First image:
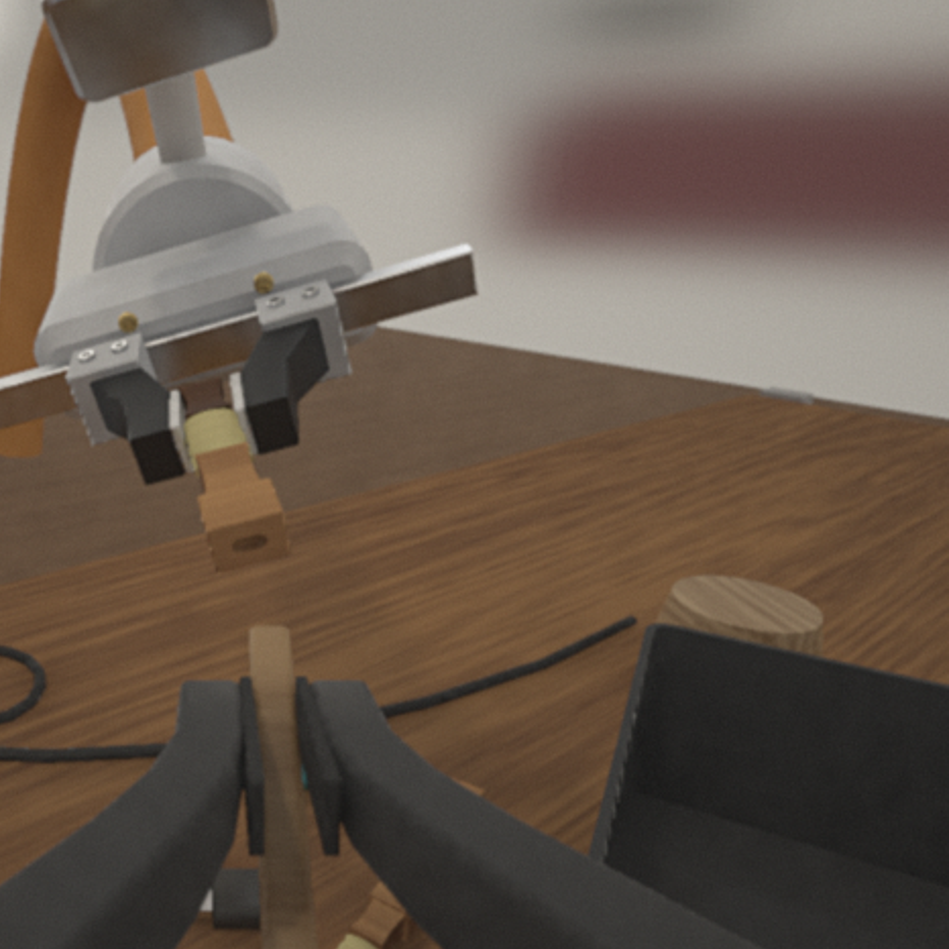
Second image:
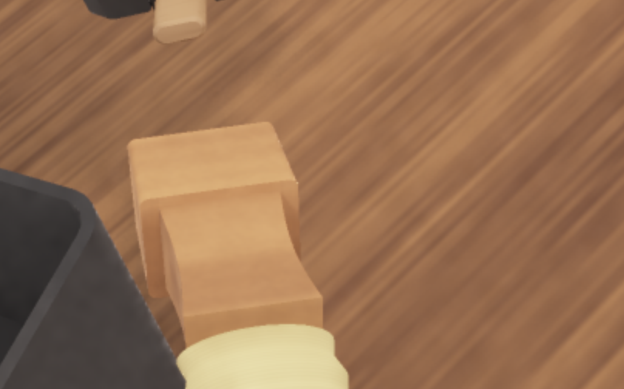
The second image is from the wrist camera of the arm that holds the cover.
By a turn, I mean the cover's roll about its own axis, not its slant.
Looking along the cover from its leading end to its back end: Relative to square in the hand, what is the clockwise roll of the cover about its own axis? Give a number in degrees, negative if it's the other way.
5

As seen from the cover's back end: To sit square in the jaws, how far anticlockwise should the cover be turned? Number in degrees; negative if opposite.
-5
